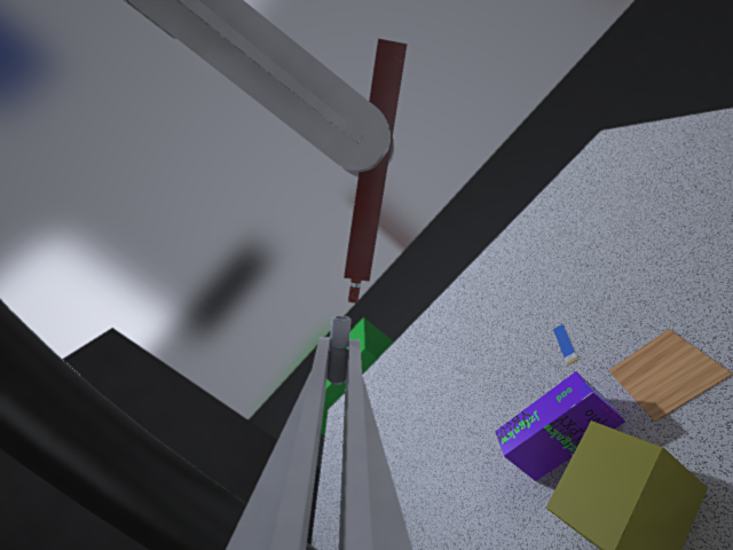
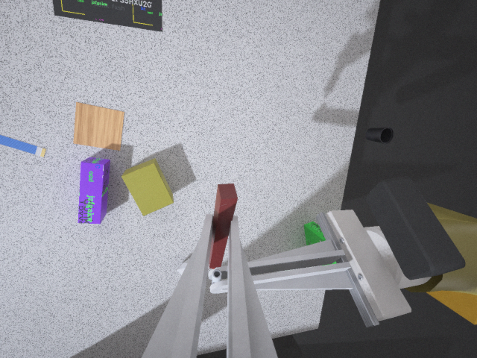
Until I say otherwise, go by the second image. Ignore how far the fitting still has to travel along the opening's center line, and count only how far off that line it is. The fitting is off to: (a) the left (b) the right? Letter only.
a
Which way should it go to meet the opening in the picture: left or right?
Right
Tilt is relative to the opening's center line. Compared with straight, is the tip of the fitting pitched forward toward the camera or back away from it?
The tip is pitched forward toward the camera.
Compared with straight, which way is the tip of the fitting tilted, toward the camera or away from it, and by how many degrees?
Toward the camera, 4.2°
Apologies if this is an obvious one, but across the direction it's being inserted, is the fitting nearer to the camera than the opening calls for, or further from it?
further
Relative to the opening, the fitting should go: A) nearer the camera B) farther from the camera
A
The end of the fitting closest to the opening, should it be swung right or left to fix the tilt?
It should be swung right.
